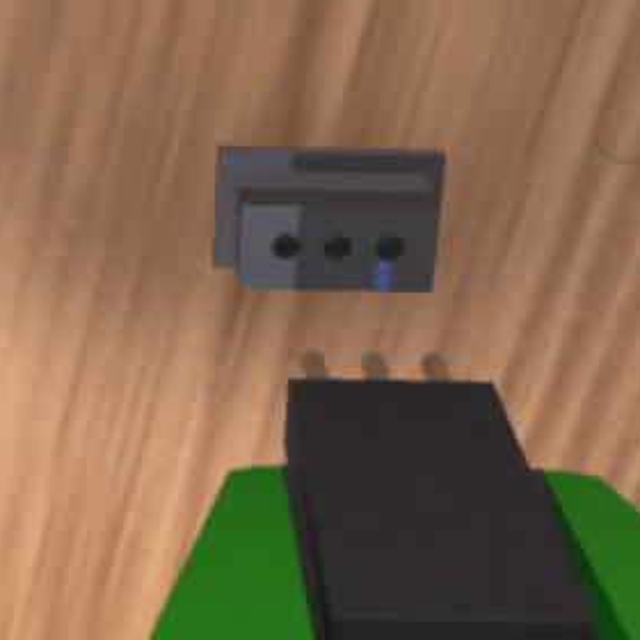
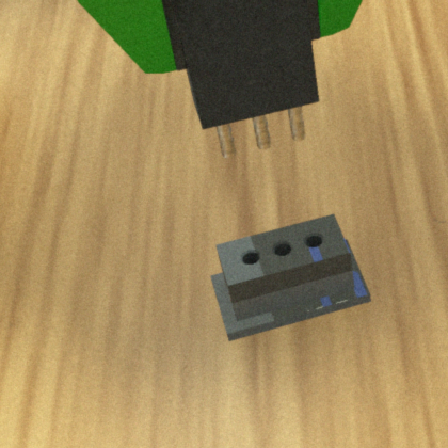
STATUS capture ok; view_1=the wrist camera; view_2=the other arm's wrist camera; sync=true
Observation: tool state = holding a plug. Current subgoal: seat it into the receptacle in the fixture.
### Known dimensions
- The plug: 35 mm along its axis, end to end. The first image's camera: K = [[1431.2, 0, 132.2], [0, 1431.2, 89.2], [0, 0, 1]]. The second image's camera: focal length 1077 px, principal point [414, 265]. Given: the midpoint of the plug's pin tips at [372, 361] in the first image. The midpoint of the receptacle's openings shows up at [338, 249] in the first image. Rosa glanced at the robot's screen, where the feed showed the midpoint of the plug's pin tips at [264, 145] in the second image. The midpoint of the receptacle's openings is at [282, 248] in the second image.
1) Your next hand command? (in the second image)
It's lined up and straight, so push it straight in.
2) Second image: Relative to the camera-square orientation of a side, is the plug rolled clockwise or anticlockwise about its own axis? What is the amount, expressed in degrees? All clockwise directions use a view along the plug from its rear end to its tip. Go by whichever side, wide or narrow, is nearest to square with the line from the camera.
Anticlockwise, 7 degrees
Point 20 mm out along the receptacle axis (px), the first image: [368, 354]
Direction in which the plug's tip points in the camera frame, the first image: [0.00, -0.35, 0.94]
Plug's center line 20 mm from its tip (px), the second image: [242, 26]
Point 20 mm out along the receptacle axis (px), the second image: [264, 151]
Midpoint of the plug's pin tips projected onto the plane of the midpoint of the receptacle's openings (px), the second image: [283, 248]
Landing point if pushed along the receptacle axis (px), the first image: [340, 249]
